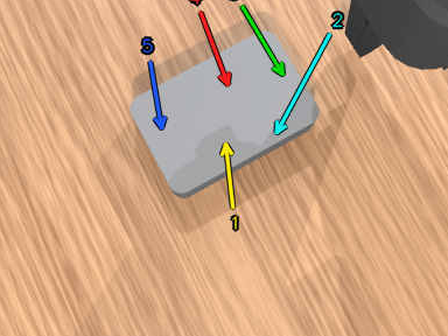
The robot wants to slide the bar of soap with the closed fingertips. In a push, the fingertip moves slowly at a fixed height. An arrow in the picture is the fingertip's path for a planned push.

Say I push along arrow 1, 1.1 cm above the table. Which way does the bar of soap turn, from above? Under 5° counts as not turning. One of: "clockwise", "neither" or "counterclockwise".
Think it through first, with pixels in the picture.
The push goes from (232, 207) to (225, 144).
In the picture, it goes mostly up.
The center of mass is at (224, 114).
The push's line passes through the center of mass.
Pushing up, through the center of mass, slides it with almost no turn.
Answer: neither
